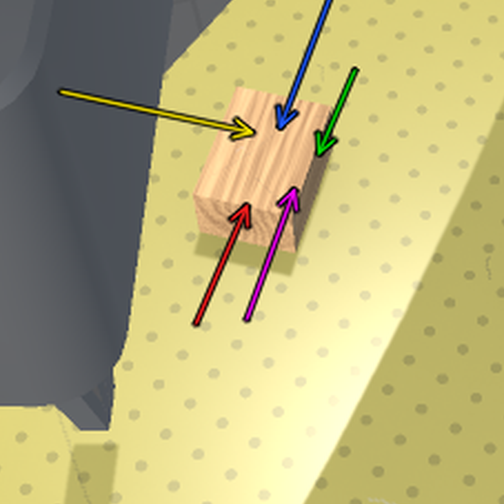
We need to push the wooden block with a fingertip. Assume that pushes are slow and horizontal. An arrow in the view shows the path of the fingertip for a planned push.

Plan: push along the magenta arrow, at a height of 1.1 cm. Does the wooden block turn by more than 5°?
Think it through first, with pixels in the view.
The push goes from [246, 319] to [294, 190].
In the view, it goes mostly up.
The center of mass is at [265, 168]. Projected to the push's height, it's at [264, 160].
The push's line passes right of the center of mass.
Pushing up, right of the center of mass, turns it counterclockwise.
Answer: Yes
